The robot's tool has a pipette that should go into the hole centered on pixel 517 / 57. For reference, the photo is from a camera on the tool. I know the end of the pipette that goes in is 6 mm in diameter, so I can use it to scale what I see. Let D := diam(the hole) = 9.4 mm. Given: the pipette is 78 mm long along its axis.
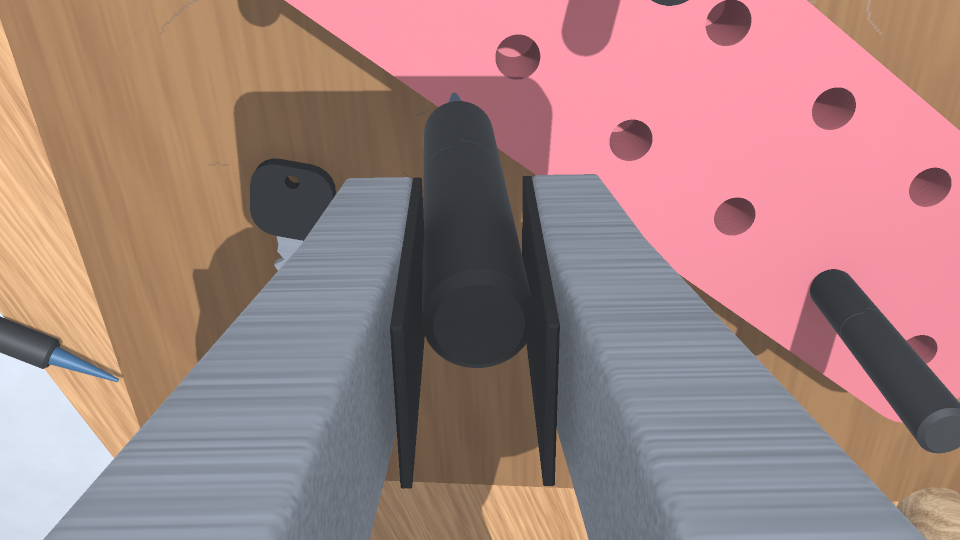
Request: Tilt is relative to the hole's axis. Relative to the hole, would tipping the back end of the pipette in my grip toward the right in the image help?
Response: No
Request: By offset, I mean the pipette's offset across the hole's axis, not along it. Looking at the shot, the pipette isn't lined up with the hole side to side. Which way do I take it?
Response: Right
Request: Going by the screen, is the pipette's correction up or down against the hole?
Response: The correction is down on the screen.
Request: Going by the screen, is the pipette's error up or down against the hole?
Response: The error is up on the screen.
